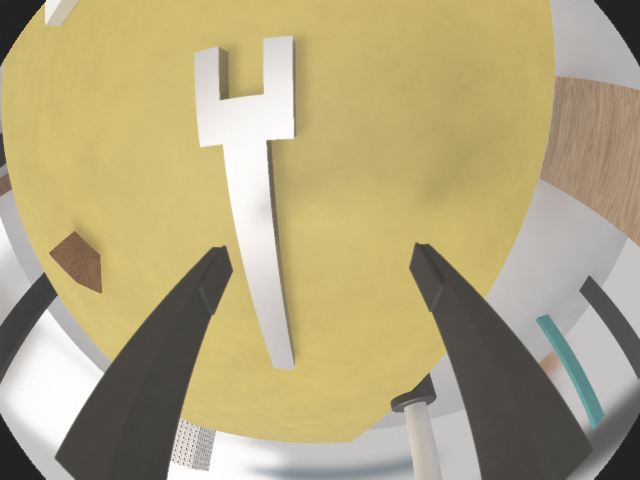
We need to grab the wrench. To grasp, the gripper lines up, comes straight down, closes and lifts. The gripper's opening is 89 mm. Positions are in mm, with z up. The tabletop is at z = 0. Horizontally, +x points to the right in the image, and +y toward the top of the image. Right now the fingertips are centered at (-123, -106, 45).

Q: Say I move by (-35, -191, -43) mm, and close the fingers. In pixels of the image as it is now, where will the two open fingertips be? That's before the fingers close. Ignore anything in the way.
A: (254, 362) and (327, 365)

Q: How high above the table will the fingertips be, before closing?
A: 2 mm

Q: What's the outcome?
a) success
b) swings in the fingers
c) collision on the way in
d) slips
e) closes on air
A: e

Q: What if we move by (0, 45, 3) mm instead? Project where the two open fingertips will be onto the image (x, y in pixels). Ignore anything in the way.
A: (208, 169) and (433, 166)

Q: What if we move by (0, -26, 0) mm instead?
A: (241, 296) and (400, 293)

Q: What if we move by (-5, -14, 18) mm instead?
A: (216, 302) and (406, 301)

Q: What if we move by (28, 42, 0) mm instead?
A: (278, 169) and (480, 177)
